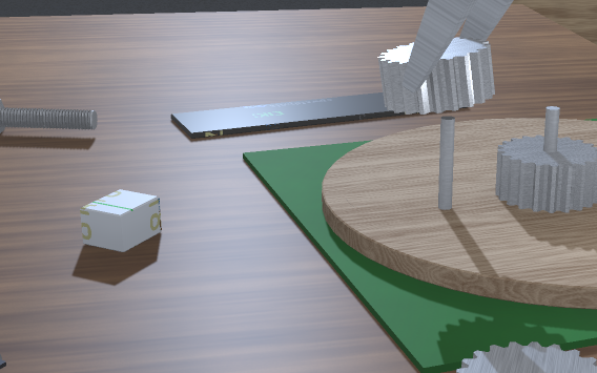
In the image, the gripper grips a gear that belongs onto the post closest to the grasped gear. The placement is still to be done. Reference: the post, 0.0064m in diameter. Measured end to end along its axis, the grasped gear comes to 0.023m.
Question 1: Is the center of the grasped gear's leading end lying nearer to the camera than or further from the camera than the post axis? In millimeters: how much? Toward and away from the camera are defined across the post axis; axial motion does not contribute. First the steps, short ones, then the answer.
Bottom at (439, 99), post at (447, 117)
Gap along the axis ≈ 8.1 mm
Pushed straight on, it lands at (439, 116)
Its miss has a component of 0.9 px further from the camera
Scale that way ≈ 0.6 px/mm
Offset = 0.9 / 0.6 = 1.5 mm
Answer: 1.5 mm further
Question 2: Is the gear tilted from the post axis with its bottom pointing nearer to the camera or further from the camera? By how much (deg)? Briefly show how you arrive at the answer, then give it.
Bottom at (439, 99)
10 mm back along its center line: (437, 77)
If it were straight, that would be at (440, 77)
The difference has a component of 0.1 px further from the camera
At about 0.53 px/mm, that's 0.1 / 0.53 = 0.2 mm
Its top leans asin(0.2 / 10) = 1° that way, so its bottom points nearer to the camera
Answer: 1° nearer
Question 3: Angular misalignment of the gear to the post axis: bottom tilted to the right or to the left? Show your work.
Bottom at (439, 99)
10 mm back along its center line: (437, 77)
If it were straight, that would be at (440, 77)
The difference has a component of 3.2 px to the left
At about 2.23 px/mm, that's 3.2 / 2.23 = 1.4 mm
Its top leans asin(1.4 / 10) = 8° that way, so its bottom points to the right
Answer: right
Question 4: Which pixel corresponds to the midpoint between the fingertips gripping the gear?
(434, 77)
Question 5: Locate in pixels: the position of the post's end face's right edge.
(454, 118)
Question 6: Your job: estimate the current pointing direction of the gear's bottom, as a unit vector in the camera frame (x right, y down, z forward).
[0.13, 0.93, 0.35]
